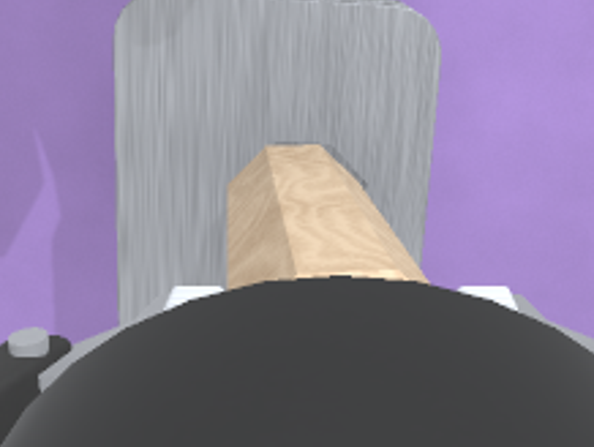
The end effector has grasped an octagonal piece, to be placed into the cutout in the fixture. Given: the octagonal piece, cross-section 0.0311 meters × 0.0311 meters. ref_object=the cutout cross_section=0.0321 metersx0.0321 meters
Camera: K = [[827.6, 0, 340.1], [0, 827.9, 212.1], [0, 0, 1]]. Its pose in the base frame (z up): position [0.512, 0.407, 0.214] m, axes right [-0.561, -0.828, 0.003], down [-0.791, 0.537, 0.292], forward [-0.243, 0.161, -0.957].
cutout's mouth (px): (301, 205)
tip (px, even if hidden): (293, 208)
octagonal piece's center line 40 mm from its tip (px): (308, 257)
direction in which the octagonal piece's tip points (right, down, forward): [-0.13, -0.25, 0.96]
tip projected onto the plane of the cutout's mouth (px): (294, 202)
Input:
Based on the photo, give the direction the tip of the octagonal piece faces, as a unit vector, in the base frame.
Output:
[0.03, 0.13, -0.99]
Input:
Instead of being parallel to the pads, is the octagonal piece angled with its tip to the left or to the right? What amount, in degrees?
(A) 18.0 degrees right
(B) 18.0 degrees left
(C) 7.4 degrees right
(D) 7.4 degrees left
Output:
D
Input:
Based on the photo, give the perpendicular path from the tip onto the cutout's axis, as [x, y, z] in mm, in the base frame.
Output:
[-1.7, -0.8, 0.0]
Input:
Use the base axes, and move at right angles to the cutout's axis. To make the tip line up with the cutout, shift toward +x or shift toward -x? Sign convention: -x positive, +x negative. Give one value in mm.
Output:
1.7
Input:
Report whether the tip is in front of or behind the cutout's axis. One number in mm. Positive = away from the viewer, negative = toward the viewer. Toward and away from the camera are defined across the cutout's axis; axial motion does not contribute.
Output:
-0.7
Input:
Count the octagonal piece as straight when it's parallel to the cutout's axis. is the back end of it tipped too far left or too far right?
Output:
right
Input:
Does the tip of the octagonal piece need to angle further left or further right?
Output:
Further right
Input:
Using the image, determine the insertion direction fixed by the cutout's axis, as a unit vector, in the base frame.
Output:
[0.00, 0.00, -1.00]
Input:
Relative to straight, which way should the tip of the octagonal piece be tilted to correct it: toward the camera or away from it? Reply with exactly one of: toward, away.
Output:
toward
